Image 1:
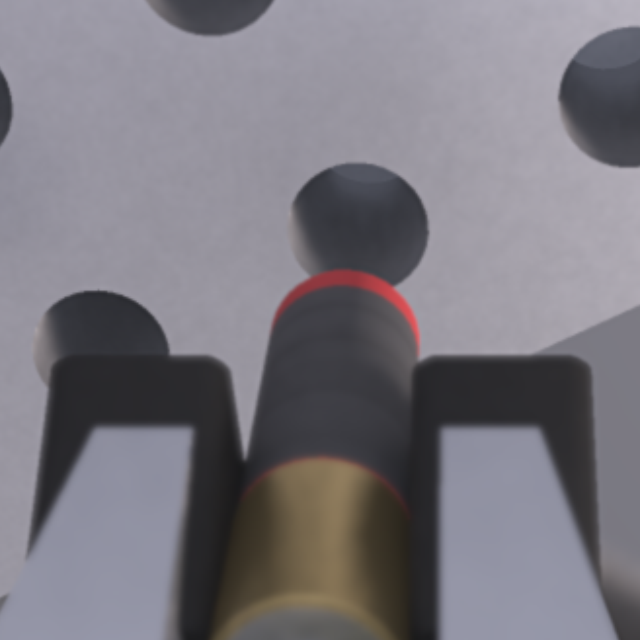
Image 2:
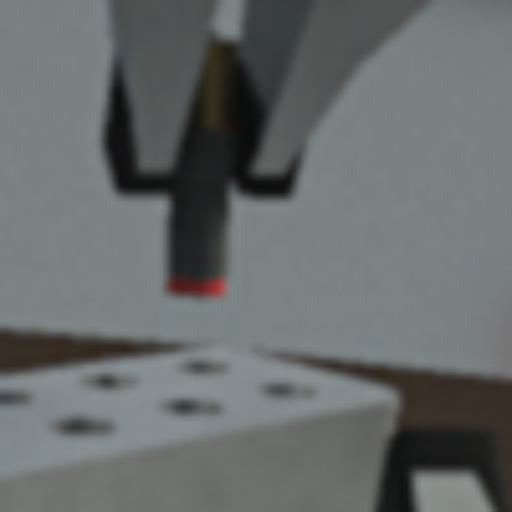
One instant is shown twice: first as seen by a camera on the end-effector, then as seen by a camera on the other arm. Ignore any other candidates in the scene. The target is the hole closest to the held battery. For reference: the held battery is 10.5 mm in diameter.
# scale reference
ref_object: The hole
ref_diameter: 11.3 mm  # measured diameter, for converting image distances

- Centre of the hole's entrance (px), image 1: (358, 230)
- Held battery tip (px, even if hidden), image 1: (345, 337)
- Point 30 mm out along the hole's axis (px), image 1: (339, 393)
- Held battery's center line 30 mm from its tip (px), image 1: (321, 549)
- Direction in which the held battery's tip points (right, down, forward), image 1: [0.00, -0.46, 0.89]
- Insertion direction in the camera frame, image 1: [0.00, -0.46, 0.89]
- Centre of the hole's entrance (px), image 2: (190, 407)
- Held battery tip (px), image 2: (195, 293)
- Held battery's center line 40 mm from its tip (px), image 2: (205, 61)
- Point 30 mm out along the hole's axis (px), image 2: (197, 237)
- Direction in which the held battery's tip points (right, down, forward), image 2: [-0.04, 0.95, 0.31]
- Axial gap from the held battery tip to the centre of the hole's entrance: 20.3 mm
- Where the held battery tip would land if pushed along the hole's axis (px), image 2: (190, 407)
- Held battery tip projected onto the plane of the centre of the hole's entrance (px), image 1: (357, 233)
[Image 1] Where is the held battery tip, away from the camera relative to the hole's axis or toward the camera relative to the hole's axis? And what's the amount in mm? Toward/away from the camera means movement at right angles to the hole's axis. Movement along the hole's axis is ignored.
Away, 0.3 mm
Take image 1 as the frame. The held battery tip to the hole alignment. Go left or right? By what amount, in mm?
Right, 0.1 mm
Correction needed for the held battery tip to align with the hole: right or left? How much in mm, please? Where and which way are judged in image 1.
Right, 0.1 mm
